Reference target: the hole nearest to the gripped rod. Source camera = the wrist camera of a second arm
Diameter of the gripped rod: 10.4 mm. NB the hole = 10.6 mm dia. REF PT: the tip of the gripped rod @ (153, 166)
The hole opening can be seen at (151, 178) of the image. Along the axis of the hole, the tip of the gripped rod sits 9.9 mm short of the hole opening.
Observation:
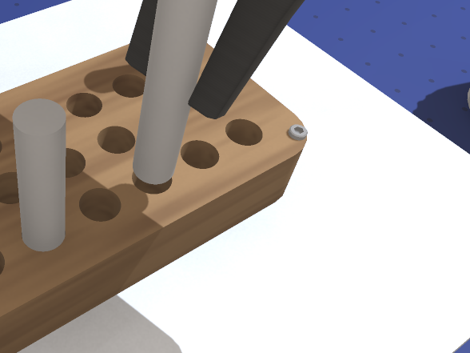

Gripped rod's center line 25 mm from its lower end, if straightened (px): (166, 90)
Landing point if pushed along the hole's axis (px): (149, 192)
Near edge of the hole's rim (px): (149, 193)
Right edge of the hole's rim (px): (172, 181)
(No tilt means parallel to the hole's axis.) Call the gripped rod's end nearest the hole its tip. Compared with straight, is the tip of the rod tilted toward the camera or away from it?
The tip is tilted 5° away from the camera.
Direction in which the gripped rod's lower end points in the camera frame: [-0.04, 0.60, 0.80]
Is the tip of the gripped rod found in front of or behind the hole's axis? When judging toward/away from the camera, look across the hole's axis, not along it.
In front
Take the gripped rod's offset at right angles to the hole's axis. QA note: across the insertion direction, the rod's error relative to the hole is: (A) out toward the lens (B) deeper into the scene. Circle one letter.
A
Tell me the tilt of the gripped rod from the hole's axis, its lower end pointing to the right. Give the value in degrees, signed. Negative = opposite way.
-1
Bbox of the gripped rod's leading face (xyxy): [132, 150, 174, 184]
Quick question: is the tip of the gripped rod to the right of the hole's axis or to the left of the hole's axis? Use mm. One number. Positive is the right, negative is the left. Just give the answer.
0
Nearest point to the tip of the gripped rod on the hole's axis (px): (156, 152)
